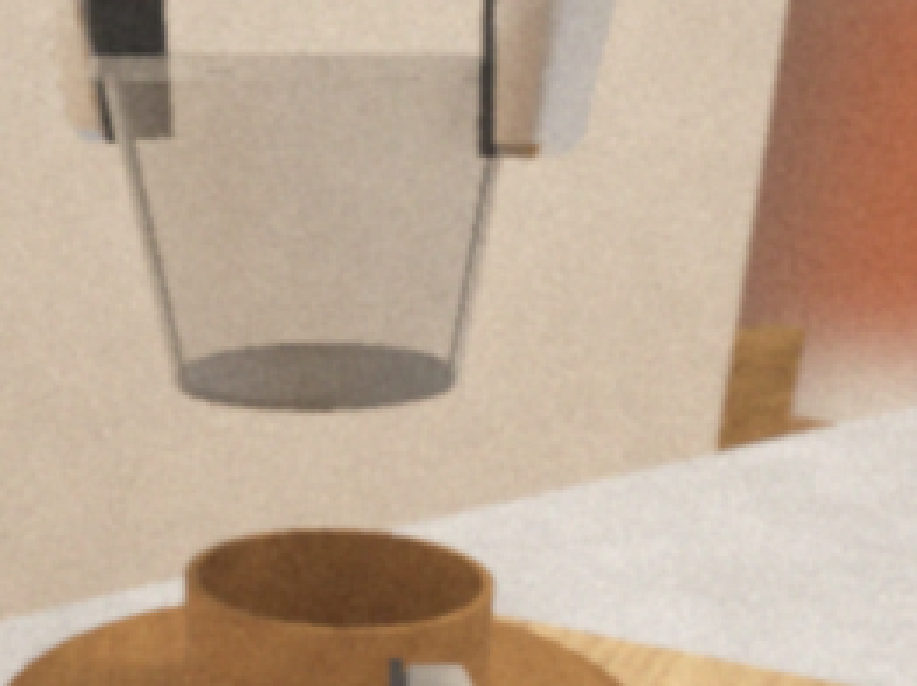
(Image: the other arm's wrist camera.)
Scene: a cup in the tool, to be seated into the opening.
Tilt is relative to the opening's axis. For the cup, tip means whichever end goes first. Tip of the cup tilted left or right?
Right

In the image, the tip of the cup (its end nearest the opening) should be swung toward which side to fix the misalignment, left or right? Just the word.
left

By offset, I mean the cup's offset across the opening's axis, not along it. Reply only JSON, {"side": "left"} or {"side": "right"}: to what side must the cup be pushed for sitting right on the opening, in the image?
{"side": "right"}
